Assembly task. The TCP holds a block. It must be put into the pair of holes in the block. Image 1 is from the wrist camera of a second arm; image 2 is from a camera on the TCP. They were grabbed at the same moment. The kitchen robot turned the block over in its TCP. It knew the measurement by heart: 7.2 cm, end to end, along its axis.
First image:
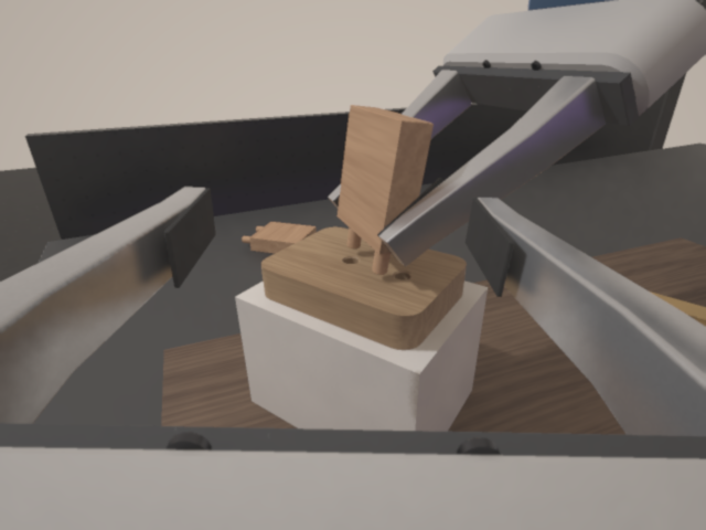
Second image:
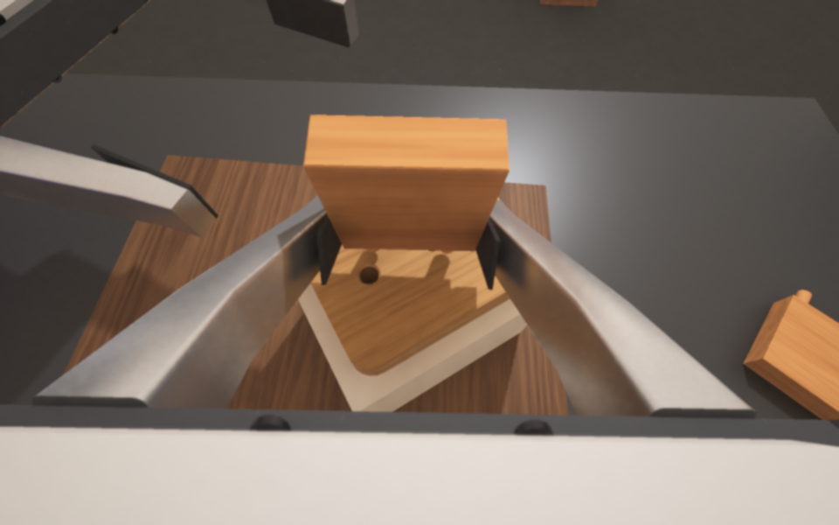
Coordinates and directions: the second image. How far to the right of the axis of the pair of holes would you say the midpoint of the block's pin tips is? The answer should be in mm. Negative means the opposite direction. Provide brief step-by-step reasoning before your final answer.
Bottom at [410, 245], pair of holes at [401, 258]
Gap along the axis ≈ 4.3 mm
Pushed straight in, it lands at [410, 249]
Its miss has a component of 8.7 px right
Scale that way ≈ 2.28 px/mm
Offset = 8.7 / 2.28 = 3.8 mm
Answer: +3.8
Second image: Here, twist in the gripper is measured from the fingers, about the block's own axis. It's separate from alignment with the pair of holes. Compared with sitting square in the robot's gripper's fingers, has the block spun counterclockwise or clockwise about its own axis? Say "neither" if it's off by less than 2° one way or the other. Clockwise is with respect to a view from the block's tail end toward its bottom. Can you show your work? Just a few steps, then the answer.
Across its bottom, its midline runs from [365, 244] to [455, 246]
Square in the fingers, that would run from [365, 244] to [455, 246]
So it's rolled about 0°
Answer: neither
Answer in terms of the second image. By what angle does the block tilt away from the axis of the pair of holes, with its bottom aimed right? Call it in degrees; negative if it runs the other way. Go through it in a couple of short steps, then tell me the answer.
Bottom at [410, 245]
50 mm back along its center line: [408, 186]
If it were straight, that would be at [413, 167]
The difference has a component of 4.3 px left
At about 3.23 px/mm, that's 4.3 / 3.23 = 1.3 mm
Its tail end leans asin(1.3 / 50) = 1° that way, so its bottom points right
Answer: +1
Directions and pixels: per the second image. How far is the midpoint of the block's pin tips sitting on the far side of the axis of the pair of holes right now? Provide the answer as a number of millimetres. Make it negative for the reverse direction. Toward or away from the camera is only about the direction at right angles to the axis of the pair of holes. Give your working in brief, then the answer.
The second image: bottom at [410, 245], pair of holes at [401, 258]
The first image: bottom at [365, 258], pair of holes at [376, 267]
Let g be the gap along the axis, d the offset away from the second image's camera, and s the offset to the right in the second image
s ≈ 3.8 mm
In the second image it looks 5.6 mm out along the axis: 0.46 g + 0.89 d - 0.02 s = 5.6
In the first image it looks 4.5 mm out along the axis: 0.89 g - 0.22 d + 0.4 s = 4.5
Solving: g = 4.4 mm, d = 4.1 mm
Answer: +4.1
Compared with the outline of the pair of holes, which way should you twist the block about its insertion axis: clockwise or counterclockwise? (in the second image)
Twist it counterclockwise.
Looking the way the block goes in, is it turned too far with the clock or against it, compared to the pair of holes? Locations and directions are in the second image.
With it
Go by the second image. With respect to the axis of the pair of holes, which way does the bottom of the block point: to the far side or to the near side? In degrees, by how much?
Far side, 8°
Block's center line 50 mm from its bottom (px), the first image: [380, 162]
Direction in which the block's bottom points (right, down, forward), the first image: [-0.13, 0.90, 0.42]
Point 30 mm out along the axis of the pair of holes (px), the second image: [401, 220]
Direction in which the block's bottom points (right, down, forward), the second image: [-0.01, 0.32, 0.95]
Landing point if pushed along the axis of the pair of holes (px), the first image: [365, 265]
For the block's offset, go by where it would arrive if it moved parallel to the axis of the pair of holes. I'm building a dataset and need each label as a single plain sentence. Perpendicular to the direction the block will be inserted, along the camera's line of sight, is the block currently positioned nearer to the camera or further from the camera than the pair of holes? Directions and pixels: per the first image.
It is positioned further from the camera.
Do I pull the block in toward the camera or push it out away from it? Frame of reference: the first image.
Pull it in toward the camera, 1.5 mm.
